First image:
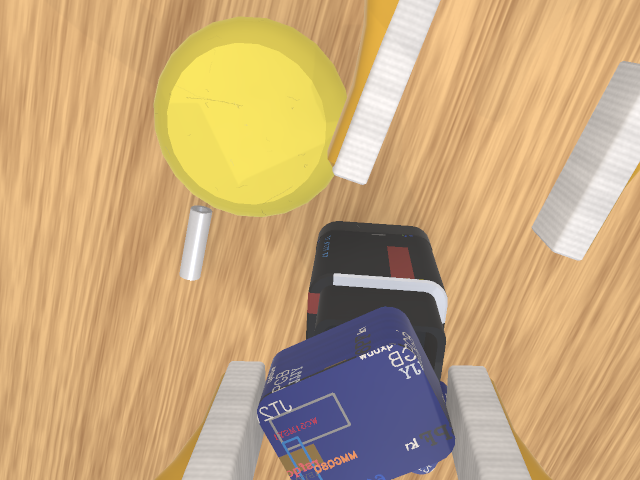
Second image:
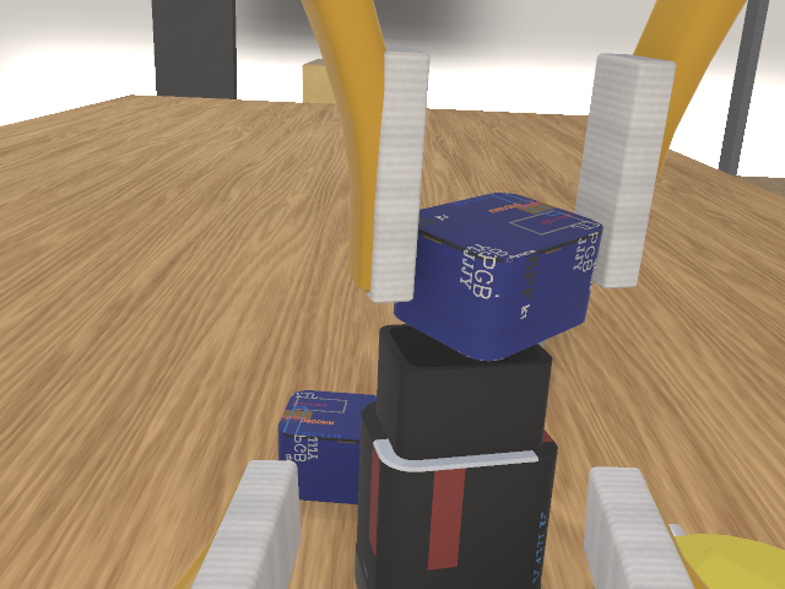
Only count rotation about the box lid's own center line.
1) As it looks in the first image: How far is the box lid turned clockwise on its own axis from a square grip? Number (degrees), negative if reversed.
-26

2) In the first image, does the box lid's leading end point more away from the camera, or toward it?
away

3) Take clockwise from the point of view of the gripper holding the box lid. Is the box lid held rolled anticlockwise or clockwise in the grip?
anticlockwise
